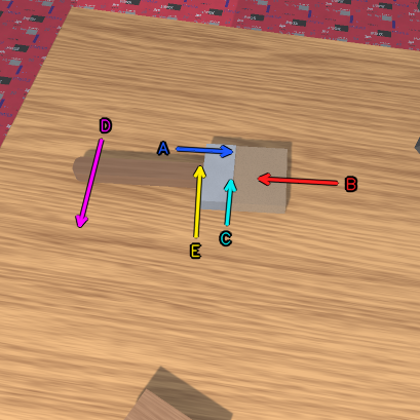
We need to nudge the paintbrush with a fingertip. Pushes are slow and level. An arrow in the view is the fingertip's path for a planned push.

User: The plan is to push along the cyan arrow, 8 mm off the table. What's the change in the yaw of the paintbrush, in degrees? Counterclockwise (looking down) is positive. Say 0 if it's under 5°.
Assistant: 15

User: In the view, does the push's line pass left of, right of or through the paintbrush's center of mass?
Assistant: Right of it

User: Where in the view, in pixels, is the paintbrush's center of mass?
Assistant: (207, 176)

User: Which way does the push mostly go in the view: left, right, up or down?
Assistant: up

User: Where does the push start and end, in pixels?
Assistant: From (227, 224) to (230, 181)
